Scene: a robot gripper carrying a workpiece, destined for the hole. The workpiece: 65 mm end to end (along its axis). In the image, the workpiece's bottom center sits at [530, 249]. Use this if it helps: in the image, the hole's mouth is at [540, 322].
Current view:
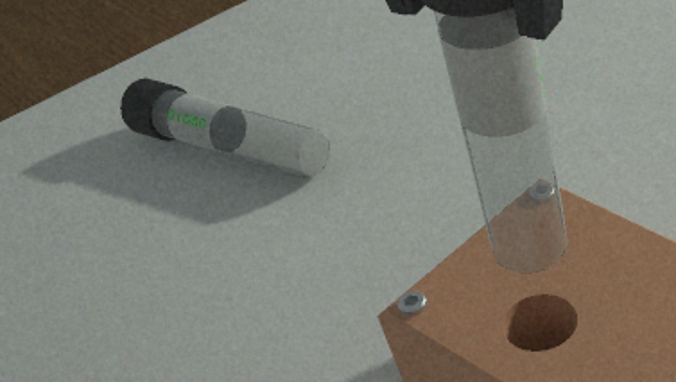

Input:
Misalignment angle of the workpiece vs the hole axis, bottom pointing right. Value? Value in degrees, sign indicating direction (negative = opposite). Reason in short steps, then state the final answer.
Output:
Bottom at [530, 249]
50 mm back along its center line: [483, 12]
If it were straight, that would be at [483, 12]
The difference has a component of 0.0 px right
At about 6.7 px/mm, that's 0.0 / 6.7 = 0.0 mm
Its rear end leans asin(0.0 / 50) = 0° that way
=> 0
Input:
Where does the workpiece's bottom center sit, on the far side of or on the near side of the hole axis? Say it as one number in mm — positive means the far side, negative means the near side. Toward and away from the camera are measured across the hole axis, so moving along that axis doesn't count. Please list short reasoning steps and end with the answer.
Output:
Bottom at [530, 249], hole at [540, 322]
Gap along the axis ≈ 19.1 mm
Pushed straight in, it lands at [543, 315]
Its miss has a component of 5.5 px to the far side
Scale that way ≈ 3.65 px/mm
Offset = 5.5 / 3.65 = 1.5 mm
=> 1.5
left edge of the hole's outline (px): [502, 329]
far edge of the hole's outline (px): [534, 295]
